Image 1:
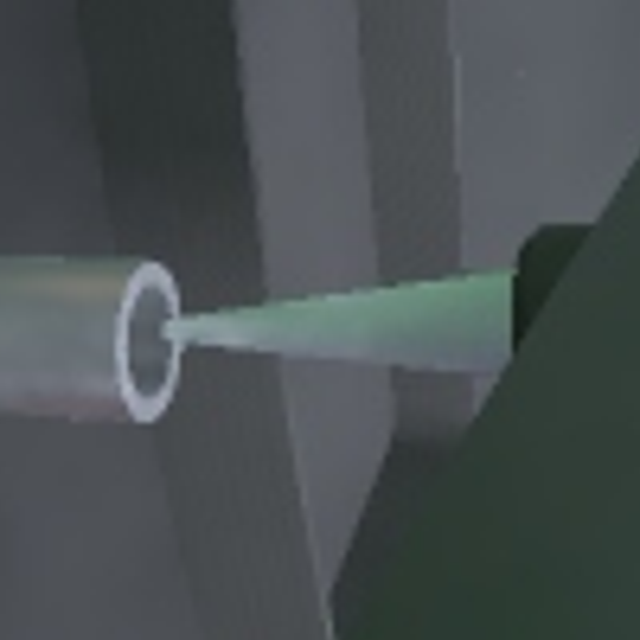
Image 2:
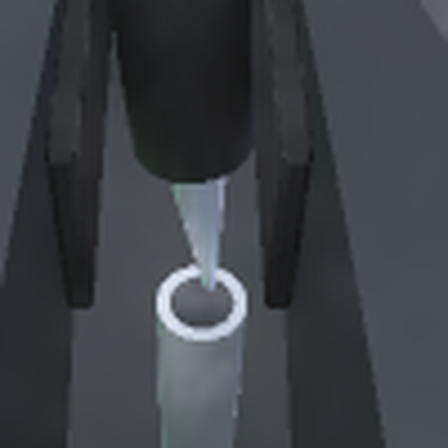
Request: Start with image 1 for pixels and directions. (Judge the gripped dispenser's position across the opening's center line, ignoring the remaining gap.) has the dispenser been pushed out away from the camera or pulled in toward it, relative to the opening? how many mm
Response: pushed out away from the camera, 2.2 mm
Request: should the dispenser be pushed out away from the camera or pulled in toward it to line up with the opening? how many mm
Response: pulled in toward the camera, 2.2 mm
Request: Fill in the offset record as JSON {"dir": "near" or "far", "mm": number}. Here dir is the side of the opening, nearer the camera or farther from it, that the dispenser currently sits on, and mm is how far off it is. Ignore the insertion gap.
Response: {"dir": "far", "mm": 2.2}
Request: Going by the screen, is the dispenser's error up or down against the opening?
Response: The error is up on the screen.
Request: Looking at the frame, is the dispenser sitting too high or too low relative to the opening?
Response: Too high
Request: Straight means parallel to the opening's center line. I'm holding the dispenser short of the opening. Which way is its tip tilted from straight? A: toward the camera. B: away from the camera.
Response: B
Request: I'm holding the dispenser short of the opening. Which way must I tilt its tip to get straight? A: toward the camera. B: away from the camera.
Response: A
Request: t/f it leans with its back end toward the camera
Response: true
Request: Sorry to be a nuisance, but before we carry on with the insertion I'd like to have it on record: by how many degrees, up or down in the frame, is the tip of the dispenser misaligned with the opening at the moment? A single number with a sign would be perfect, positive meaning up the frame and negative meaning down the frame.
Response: -3°
